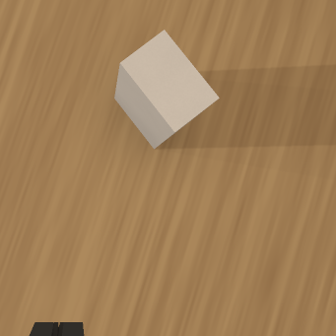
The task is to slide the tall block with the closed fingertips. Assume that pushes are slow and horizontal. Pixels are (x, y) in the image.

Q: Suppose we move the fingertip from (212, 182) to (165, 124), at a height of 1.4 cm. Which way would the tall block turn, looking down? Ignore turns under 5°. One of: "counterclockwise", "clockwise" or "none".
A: none
